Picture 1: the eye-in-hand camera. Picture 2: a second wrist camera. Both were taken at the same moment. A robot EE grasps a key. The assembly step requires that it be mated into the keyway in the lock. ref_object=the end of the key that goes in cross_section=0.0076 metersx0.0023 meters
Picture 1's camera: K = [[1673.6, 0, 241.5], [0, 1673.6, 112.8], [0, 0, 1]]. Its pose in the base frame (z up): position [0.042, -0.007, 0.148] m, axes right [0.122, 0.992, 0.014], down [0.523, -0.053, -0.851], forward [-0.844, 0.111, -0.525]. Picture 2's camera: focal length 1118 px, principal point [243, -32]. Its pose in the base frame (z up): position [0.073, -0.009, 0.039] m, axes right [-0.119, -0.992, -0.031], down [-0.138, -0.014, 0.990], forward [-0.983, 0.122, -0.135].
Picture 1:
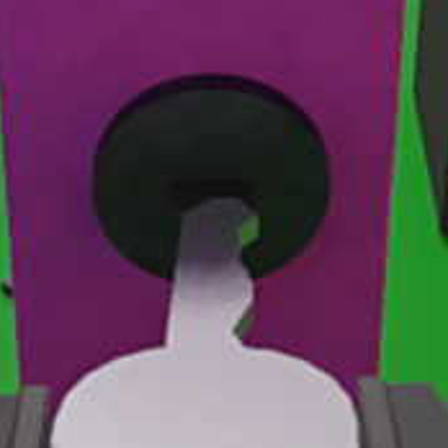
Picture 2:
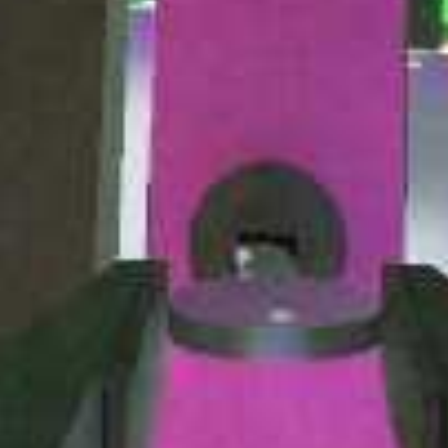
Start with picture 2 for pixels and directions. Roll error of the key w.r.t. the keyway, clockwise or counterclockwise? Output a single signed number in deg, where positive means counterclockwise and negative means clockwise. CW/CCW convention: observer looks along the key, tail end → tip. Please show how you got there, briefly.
Across its tip, its midline runs from [249, 251] to [266, 251]
Matched to the keyway, that would run from [249, 251] to [266, 252]
So it's rolled about 1° counterclockwise
So: 1
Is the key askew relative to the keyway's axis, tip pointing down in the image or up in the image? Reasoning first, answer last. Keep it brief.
Tip at [258, 251]
30 mm back along its center line: [271, 302]
If it were straight, that would be at [254, 281]
The difference has a component of 20.6 px down in the image
At about 9.15 px/mm, that's 20.6 / 9.15 = 2.3 mm
Its tail end leans asin(2.3 / 30) = 4° that way, so its tip points up in the image
So: Up
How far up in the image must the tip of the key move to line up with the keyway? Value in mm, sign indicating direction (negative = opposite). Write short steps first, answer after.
Tip at [258, 251], keyway at [267, 244]
Gap along the axis ≈ 3.6 mm
Pushed straight in, it lands at [258, 249]
Its miss has a component of 4.3 px down in the image
Scale that way ≈ 7.2 px/mm
Offset = 4.3 / 7.2 = 0.6 mm
So: 0.6
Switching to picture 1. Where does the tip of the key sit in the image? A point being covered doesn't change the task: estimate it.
[225, 208]
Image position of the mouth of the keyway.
[211, 192]
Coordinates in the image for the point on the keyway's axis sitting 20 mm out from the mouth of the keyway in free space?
[215, 323]
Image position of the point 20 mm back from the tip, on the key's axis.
[215, 330]
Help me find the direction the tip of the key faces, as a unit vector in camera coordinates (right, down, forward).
[0.03, -0.46, 0.89]
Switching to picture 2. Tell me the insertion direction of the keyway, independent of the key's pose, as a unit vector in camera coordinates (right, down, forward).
[0.03, 0.14, 0.99]
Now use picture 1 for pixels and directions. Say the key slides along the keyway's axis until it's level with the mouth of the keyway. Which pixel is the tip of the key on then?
[225, 187]
